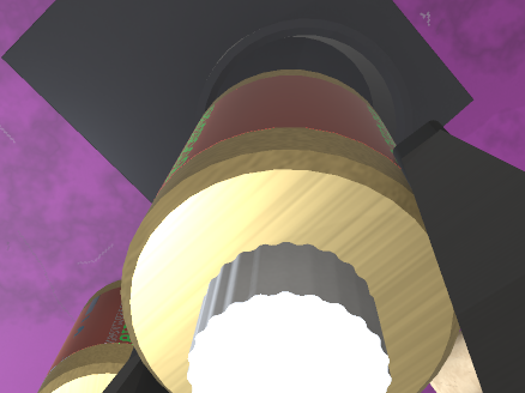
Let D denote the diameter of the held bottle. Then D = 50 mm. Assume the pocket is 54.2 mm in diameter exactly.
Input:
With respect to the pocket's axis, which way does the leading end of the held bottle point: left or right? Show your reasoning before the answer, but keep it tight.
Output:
Leading end at (289,168)
50 mm back along its center line: (288,277)
If it were straight, that would be at (325,237)
The difference has a component of 35.6 px left
At about 6.21 px/mm, that's 35.6 / 6.21 = 5.7 mm
Its tail end leans asin(5.7 / 50) = 7° that way, so its leading end points right
So: Right
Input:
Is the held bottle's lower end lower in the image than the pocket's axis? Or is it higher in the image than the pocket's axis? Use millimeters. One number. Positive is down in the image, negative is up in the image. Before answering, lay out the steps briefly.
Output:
Leading end at (289,168), pocket at (304,132)
Gap along the axis ≈ 22.1 mm
Pushed straight in, it lands at (280,152)
Its miss has a component of 19.1 px down in the image
Scale that way ≈ 3.44 px/mm
Offset = 19.1 / 3.44 = 5.6 mm
So: 5.6
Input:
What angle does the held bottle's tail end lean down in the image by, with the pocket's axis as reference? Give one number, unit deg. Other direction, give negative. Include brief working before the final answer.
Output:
Leading end at (289,168)
50 mm back along its center line: (288,277)
If it were straight, that would be at (325,237)
The difference has a component of 41.3 px down in the image
At about 5.85 px/mm, that's 41.3 / 5.85 = 7.1 mm
Its tail end leans asin(7.1 / 50) = 8° that way, so its leading end points up in the image
So: 8
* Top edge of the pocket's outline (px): (306,35)
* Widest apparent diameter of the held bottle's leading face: 185 px
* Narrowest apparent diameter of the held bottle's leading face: 172 px
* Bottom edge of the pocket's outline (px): (302,222)
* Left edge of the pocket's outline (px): (209,133)
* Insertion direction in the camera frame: [-0.04, -0.23, 0.97]
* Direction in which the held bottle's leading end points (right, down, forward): [0.08, -0.37, 0.93]
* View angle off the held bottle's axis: 21 degrees
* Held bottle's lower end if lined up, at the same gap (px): (317,146)
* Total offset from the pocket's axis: 8.8 mm
